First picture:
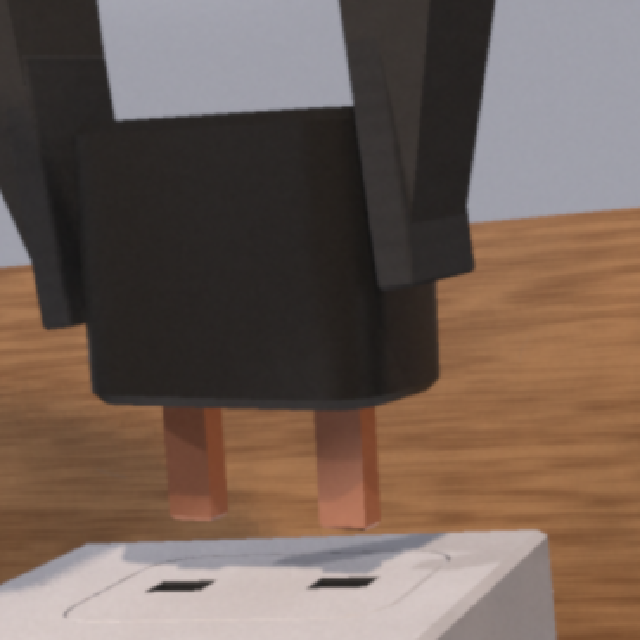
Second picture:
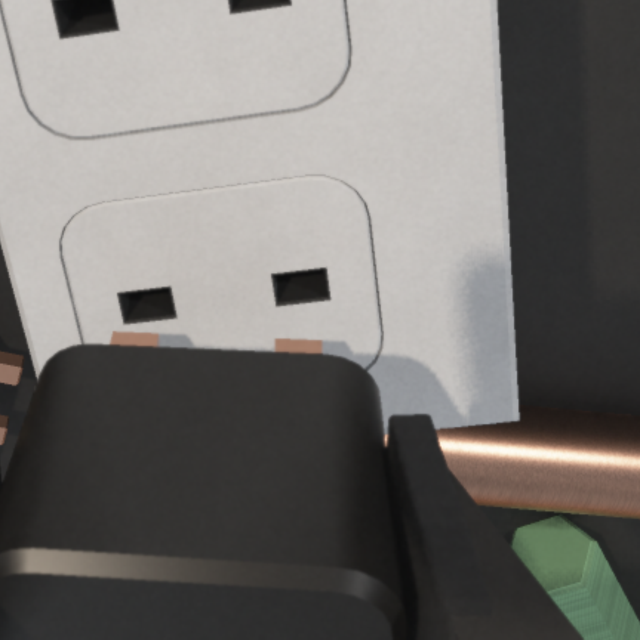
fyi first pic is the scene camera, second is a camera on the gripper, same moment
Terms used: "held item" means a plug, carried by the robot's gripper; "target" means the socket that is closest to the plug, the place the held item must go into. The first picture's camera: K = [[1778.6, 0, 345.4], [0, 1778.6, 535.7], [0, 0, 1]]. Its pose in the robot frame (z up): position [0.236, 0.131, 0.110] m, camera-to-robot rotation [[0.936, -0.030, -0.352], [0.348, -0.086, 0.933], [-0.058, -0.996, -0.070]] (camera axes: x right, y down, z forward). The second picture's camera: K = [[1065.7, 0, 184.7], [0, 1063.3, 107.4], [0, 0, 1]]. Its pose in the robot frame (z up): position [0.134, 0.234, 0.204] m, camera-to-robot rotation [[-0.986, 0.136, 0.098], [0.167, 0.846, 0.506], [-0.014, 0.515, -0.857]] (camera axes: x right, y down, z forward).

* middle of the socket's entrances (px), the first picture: (260, 584)
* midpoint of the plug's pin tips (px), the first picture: (273, 522)
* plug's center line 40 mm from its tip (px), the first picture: (253, 197)
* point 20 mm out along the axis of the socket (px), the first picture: (242, 426)
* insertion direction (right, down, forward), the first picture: [0.10, 0.98, 0.19]
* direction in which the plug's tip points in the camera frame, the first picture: [0.05, 0.98, 0.21]
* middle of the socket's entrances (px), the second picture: (223, 296)
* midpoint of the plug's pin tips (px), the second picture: (216, 345)
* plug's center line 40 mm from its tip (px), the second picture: (191, 583)
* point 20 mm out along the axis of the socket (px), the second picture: (223, 386)
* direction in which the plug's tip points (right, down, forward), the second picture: [0.09, -0.41, 0.91]
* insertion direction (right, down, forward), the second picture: [0.04, -0.40, 0.92]
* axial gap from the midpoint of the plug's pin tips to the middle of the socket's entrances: 7.2 mm
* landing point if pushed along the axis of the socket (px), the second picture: (217, 315)
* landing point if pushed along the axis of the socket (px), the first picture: (279, 578)
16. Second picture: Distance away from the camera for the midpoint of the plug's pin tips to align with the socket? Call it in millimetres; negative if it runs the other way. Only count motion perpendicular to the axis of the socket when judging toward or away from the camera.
-3.2
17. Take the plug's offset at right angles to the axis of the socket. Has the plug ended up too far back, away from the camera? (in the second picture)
Yes
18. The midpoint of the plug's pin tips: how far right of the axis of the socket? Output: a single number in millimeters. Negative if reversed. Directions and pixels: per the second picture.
-0.9
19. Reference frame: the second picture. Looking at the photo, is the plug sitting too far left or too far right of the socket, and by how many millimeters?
Too far left, 0.9 mm
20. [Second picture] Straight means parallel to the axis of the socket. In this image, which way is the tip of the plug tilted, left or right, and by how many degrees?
Right, 3 degrees
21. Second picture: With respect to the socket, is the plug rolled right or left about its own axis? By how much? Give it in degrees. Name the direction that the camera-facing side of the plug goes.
right, 9 degrees
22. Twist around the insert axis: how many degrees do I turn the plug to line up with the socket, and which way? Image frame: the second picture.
9°, counterclockwise
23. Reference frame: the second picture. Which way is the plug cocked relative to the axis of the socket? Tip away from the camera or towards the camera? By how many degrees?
towards, 1 degree
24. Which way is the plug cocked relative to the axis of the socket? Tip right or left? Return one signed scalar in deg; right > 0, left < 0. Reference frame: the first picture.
-3
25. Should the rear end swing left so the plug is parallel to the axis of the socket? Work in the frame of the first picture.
yes
